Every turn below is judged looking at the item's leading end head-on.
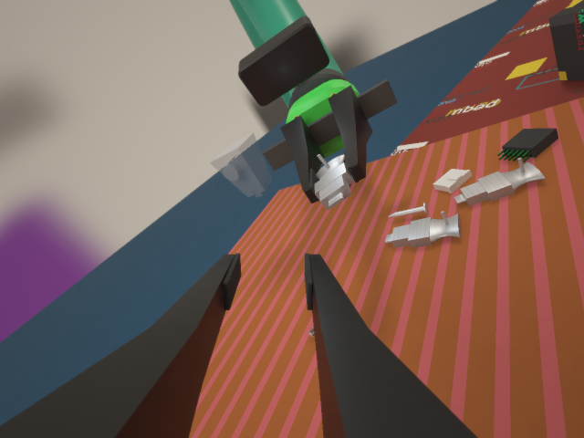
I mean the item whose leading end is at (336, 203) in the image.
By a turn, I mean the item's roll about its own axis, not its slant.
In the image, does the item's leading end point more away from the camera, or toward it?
Toward
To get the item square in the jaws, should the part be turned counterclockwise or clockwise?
Clockwise
